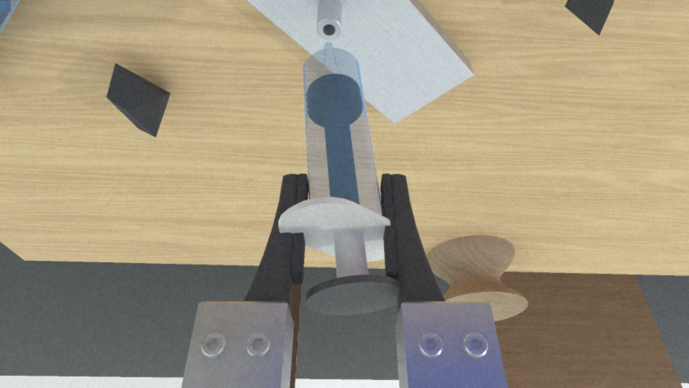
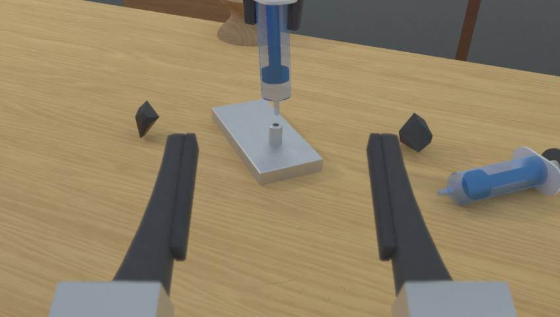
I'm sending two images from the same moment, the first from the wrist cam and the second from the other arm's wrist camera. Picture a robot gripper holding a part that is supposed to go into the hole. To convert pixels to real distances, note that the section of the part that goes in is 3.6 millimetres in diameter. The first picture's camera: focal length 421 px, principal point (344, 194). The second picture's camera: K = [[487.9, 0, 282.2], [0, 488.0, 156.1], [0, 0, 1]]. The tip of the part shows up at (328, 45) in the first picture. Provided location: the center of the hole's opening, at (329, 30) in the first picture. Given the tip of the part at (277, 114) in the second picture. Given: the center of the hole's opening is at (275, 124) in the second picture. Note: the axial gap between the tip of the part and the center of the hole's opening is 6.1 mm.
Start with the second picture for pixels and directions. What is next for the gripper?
Tilt the part's tail end 4.1° right and 4.0° closer to the camera, pivoting on its tip. Move the part 0.6 mm left and 1.4 mm closer to the camera. Then push it straight in.
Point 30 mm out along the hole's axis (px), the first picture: (326, 93)
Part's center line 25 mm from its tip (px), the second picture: (275, 73)
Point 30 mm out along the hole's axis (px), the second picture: (277, 77)
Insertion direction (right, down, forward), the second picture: [-0.03, 0.84, 0.53]
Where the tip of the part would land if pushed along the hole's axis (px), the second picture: (276, 123)
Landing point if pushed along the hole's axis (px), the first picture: (328, 34)
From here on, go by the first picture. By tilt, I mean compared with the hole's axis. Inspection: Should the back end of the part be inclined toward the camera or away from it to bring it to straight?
The back end should be inclined 2.2° toward the camera.
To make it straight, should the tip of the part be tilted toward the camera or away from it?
The tip should be tilted 2.2° away from the camera.
